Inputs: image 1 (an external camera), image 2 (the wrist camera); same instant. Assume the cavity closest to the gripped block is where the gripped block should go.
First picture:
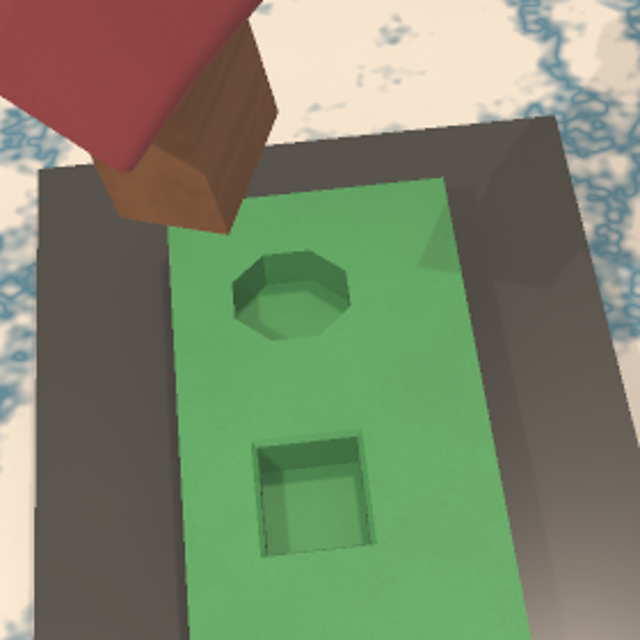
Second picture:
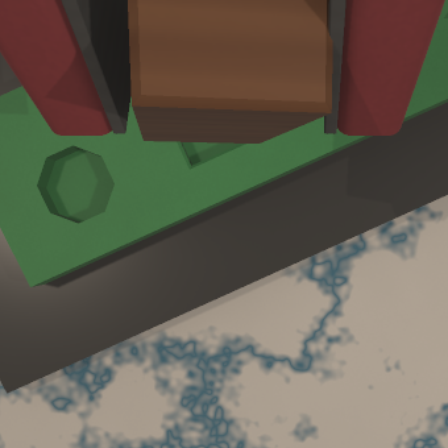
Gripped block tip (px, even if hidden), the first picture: (201, 168)
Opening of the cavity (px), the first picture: (312, 491)
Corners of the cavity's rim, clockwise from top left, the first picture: (256, 444), (356, 433), (371, 540), (265, 552)
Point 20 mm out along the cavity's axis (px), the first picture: (304, 418)
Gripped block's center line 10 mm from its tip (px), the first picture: (183, 122)
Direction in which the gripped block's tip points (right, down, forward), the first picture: [0.16, 0.52, 0.84]
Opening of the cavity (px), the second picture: (212, 122)
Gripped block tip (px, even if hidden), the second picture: (201, 98)
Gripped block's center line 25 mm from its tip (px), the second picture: (211, 75)
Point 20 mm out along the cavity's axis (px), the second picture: (206, 109)
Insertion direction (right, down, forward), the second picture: [-0.05, -0.12, 0.99]
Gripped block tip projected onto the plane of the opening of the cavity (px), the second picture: (228, 153)
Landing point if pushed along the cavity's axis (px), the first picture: (253, 501)

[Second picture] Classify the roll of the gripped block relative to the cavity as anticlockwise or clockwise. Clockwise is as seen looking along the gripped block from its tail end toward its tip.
Clockwise

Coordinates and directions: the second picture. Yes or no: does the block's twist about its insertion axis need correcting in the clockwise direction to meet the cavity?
No

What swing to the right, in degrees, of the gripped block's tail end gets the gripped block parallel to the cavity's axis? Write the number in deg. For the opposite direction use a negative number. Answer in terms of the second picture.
-10

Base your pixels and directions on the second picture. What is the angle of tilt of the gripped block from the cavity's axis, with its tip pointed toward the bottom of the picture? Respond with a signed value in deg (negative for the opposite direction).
-4

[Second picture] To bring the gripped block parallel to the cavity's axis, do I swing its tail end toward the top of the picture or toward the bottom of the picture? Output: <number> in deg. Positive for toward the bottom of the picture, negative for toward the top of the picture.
-4

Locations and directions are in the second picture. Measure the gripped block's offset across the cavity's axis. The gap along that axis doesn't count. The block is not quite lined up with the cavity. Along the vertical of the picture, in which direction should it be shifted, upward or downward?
Upward

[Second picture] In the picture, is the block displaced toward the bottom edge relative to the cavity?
Yes

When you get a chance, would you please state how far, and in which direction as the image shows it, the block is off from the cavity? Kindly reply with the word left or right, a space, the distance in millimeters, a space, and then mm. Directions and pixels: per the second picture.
right 4.7 mm
